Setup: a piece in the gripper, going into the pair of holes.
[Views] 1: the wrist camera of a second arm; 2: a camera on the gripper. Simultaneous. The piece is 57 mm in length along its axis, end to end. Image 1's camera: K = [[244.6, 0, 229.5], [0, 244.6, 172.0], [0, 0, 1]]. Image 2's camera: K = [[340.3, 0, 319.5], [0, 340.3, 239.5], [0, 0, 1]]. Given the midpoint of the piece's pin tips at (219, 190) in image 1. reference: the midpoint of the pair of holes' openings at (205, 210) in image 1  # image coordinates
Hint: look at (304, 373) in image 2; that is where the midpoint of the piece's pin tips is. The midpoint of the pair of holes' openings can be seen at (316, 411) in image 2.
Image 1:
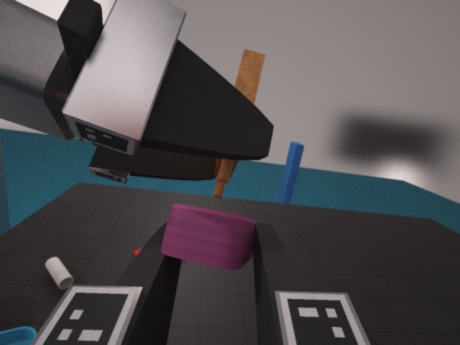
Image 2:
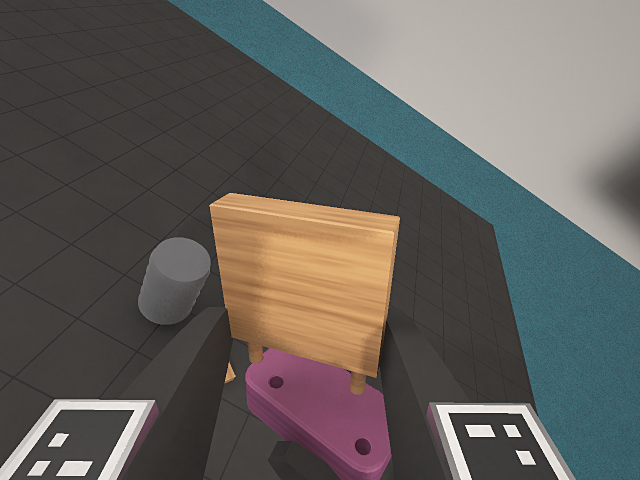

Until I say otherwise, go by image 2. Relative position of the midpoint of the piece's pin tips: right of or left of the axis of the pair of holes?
Left

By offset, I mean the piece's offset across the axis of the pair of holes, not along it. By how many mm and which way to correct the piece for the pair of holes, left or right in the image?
5 mm right

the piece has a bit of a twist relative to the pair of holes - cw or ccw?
ccw

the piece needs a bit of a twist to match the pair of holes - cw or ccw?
cw

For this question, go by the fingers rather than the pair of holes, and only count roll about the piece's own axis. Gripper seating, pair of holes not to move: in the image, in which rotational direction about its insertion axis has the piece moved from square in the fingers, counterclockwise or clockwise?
Clockwise

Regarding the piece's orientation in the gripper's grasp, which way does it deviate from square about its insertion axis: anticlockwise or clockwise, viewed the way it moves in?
Clockwise

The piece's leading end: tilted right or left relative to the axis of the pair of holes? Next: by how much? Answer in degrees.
4 degrees right

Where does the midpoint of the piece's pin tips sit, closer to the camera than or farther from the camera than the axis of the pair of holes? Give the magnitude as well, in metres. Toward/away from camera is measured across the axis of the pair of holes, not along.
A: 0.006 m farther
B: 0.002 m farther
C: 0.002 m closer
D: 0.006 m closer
A

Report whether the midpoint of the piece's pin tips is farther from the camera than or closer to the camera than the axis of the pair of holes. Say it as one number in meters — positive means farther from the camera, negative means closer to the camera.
+0.006

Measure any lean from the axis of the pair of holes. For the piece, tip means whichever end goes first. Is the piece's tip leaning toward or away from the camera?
It's leaning toward the camera.

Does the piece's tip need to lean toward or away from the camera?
It needs to lean away from the camera.
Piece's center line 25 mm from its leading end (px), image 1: (232, 140)
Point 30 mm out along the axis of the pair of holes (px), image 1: (220, 142)
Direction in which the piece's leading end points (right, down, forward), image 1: [-0.22, 0.93, -0.29]
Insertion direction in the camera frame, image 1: [-0.19, 0.96, -0.20]
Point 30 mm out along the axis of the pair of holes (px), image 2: (324, 347)
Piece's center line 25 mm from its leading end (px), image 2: (303, 312)
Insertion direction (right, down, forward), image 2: [-0.08, 0.85, 0.53]
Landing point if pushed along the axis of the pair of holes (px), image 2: (303, 393)
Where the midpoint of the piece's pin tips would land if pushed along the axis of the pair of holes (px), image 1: (215, 213)

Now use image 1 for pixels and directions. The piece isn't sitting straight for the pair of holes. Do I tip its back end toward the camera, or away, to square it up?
Toward

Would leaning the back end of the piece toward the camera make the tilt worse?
No
